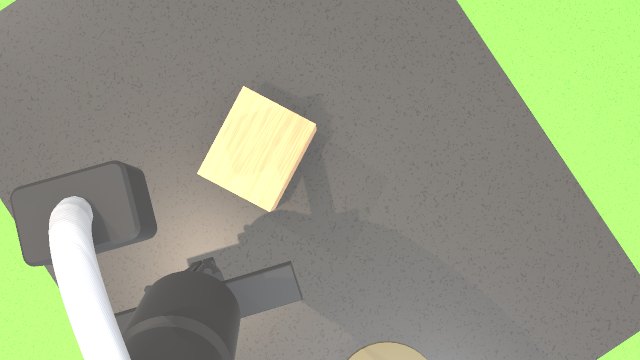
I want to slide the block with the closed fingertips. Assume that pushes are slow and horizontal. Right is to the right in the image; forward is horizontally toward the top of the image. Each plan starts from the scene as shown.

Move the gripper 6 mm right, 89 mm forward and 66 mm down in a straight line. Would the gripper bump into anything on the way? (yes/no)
yes

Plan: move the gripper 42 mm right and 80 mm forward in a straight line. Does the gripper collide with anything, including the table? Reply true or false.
false

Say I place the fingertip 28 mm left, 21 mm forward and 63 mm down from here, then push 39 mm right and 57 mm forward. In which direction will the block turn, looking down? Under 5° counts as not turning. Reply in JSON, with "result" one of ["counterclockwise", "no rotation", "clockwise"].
{"result": "clockwise"}

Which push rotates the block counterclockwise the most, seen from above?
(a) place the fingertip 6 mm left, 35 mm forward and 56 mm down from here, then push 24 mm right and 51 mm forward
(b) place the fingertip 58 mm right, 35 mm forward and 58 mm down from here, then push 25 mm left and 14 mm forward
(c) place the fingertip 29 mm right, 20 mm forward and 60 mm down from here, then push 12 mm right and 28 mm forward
(c)

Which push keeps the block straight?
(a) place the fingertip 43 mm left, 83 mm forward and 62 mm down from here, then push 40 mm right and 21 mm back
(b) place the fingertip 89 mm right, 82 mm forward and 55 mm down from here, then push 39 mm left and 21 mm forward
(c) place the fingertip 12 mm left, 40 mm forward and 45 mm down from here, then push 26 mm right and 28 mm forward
(c)

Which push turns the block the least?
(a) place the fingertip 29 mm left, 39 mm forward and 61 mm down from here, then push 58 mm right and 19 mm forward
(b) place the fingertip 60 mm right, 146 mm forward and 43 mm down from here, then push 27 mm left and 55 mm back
(b)

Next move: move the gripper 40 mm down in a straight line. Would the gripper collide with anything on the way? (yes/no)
no
